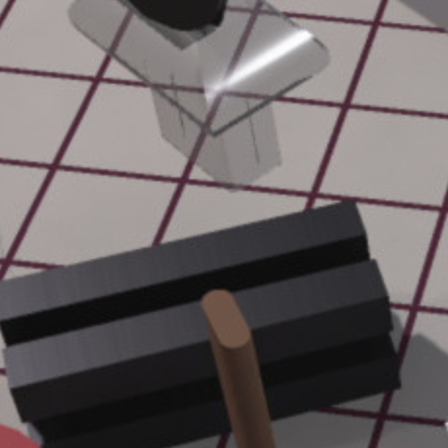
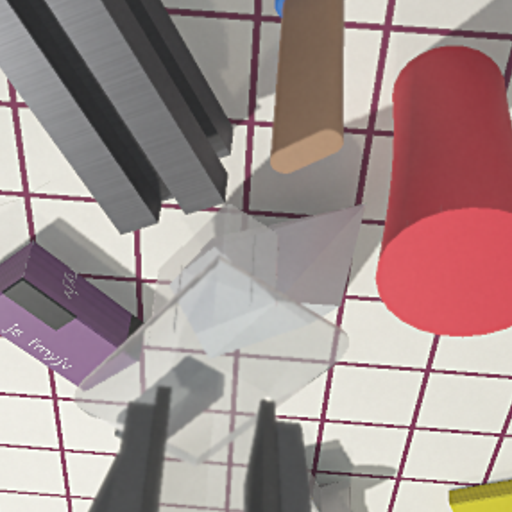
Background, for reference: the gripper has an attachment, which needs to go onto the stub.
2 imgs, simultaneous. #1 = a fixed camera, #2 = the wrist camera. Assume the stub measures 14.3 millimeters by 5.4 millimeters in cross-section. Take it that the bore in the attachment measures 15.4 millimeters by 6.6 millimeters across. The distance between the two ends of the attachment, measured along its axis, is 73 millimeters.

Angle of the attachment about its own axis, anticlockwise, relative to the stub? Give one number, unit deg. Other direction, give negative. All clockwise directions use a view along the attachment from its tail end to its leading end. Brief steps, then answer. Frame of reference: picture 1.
Across its leading end, its midline runs from (196, 165) to (246, 134)
Matched to the stub, that would run from (191, 159) to (251, 140)
So it's rolled about 19° anticlockwise
Answer: 19
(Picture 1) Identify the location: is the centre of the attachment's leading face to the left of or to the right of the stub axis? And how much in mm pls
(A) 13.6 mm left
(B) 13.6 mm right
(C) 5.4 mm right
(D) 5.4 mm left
C
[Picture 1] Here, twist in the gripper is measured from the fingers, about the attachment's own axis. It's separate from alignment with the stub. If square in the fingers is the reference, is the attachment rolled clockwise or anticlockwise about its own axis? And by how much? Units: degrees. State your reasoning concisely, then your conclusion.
Across its leading end, its midline runs from (196, 165) to (246, 134)
Square in the fingers, that would run from (209, 171) to (233, 128)
So it's rolled about 30° clockwise
Answer: 30° clockwise
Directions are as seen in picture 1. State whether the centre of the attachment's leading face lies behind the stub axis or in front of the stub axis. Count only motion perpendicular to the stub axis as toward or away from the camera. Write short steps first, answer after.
Picture 1: leading end at (221, 149), stub at (225, 318)
Picture 2: leading end at (217, 252), stub at (306, 152)
Let g be the gap along the axis, d the offset away from picture 1's camera, and s the offset to the right in picture 1
s ≈ 5.4 mm
In picture 1 it looks 27.5 mm out along the axis: 0.68 g + 0.73 d - 0.01 s = 27.5
In picture 2 it looks -13.6 mm across the axis (right is positive): -0.93 d - 0.38 s = -13.6
Solving: g = 27.2 mm, d = 12.4 mm
Answer: behind
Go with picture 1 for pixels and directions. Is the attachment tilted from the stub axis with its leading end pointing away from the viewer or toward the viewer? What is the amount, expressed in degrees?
2° away
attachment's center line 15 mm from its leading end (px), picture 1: (208, 83)
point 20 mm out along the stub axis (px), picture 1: (207, 237)
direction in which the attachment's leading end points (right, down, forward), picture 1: [-0.03, 0.64, 0.77]
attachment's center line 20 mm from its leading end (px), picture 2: (209, 343)
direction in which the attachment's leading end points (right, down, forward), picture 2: [0.05, -0.72, 0.69]
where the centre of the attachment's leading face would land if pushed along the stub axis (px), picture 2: (230, 147)
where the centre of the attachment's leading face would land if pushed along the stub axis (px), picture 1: (245, 261)
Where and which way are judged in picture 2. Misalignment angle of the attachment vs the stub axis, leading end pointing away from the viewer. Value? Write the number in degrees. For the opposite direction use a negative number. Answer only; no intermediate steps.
1
